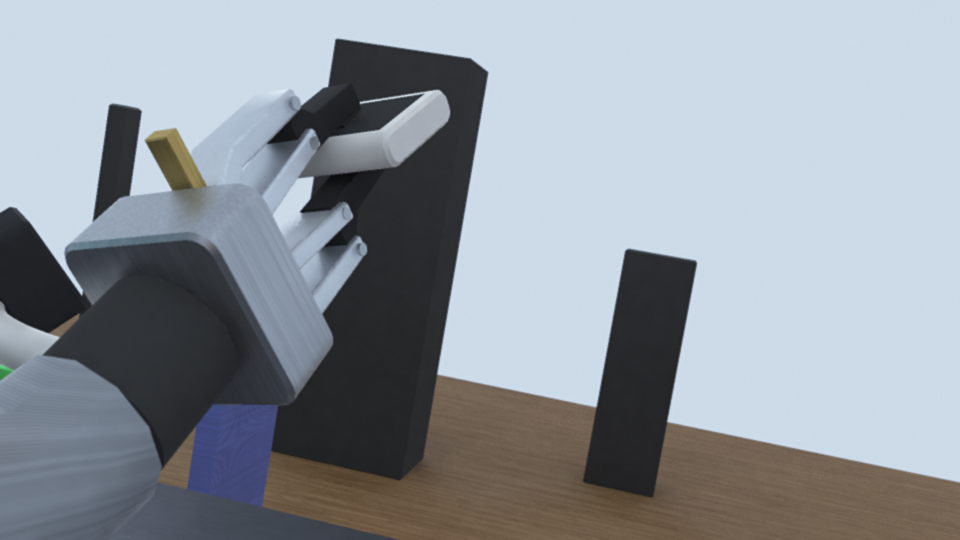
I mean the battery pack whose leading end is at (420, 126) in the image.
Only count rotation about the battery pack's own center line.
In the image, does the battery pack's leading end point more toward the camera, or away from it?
Toward
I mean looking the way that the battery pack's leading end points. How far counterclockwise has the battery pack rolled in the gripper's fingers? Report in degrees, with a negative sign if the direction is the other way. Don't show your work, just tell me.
7.6
